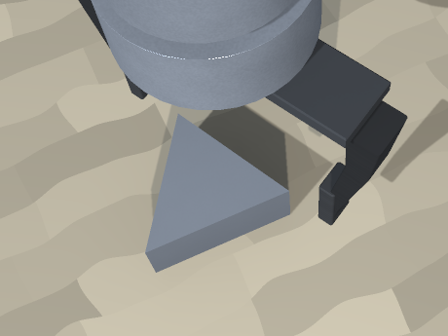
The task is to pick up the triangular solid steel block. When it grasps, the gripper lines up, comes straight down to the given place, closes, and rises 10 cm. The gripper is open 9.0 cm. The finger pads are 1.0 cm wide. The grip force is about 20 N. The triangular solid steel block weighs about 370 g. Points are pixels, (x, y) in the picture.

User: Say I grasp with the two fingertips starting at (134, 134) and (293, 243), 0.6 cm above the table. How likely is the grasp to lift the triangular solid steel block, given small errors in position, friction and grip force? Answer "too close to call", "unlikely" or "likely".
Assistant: too close to call
